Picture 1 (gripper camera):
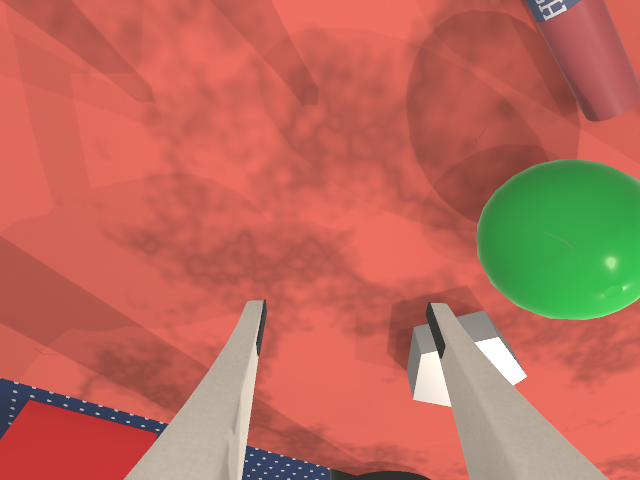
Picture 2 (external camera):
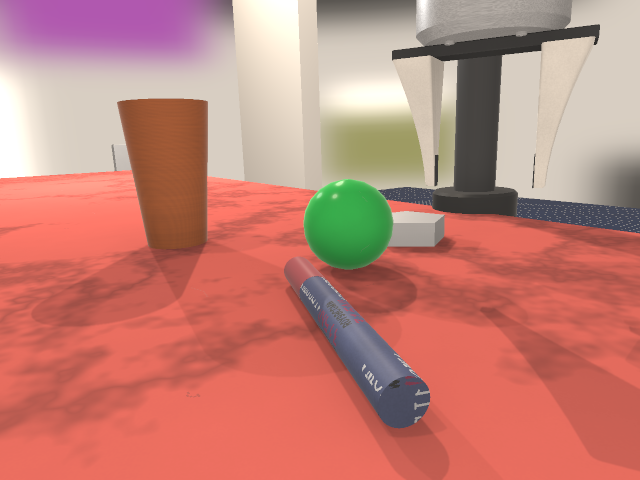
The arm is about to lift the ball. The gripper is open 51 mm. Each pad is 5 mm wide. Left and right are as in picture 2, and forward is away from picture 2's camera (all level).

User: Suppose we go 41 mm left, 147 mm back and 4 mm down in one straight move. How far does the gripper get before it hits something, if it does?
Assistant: All the way
